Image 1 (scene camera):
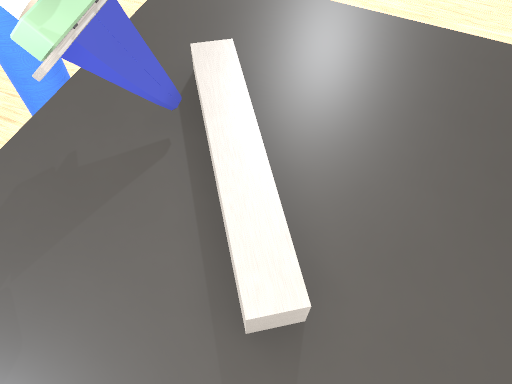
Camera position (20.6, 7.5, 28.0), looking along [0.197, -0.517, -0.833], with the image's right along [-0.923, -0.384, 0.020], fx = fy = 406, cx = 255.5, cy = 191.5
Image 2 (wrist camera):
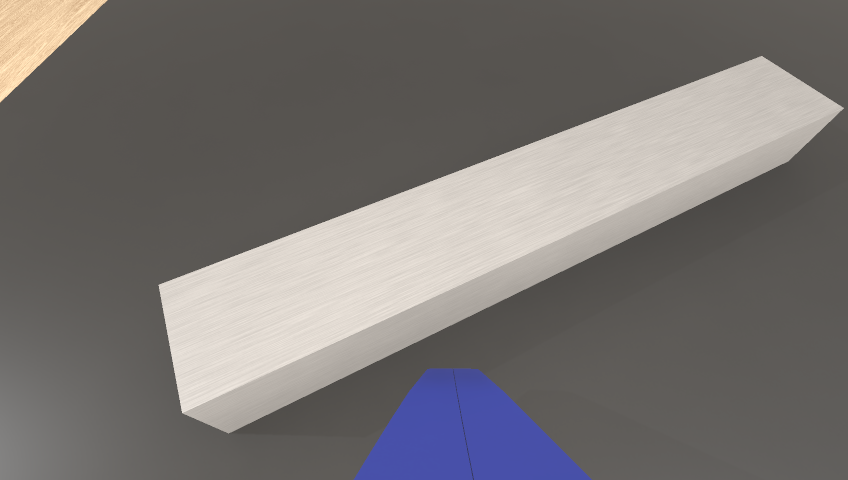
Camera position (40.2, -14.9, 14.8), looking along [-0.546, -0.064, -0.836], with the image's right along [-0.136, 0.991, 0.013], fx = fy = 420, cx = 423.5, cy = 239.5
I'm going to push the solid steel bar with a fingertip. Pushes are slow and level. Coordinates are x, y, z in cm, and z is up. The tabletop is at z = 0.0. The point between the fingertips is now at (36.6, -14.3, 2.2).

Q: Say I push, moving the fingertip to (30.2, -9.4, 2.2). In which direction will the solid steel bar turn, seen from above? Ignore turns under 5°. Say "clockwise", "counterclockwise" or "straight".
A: straight
